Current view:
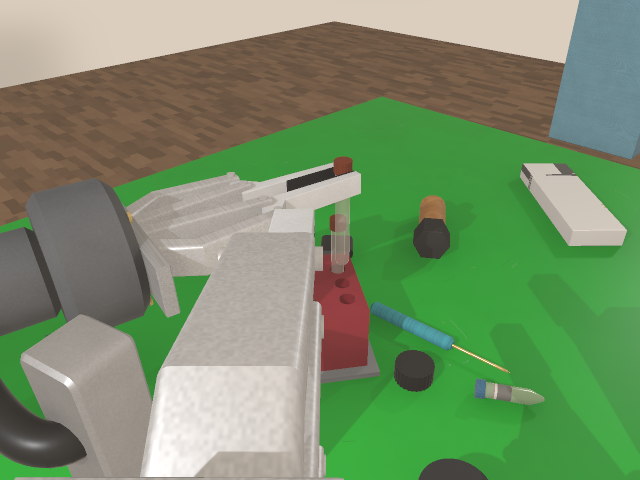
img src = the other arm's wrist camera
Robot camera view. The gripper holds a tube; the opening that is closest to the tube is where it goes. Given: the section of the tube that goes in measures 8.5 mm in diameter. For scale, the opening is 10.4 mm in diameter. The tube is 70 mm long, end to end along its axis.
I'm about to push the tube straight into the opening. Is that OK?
Yes. It's lined up and straight, so push it straight in.

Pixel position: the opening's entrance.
(342, 283)

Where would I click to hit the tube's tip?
(342, 263)

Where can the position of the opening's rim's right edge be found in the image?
(350, 283)

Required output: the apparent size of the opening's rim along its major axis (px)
16 px

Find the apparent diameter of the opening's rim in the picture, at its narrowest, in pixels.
10 px

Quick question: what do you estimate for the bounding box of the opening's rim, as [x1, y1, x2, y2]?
[334, 278, 350, 288]

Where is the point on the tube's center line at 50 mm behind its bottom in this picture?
(342, 192)

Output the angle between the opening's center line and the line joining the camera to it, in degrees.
53.1°

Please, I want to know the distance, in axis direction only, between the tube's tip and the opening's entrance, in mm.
15.0 mm

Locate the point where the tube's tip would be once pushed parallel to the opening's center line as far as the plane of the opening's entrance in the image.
(342, 283)

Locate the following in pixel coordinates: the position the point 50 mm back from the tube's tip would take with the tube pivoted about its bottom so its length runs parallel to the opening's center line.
(342, 192)
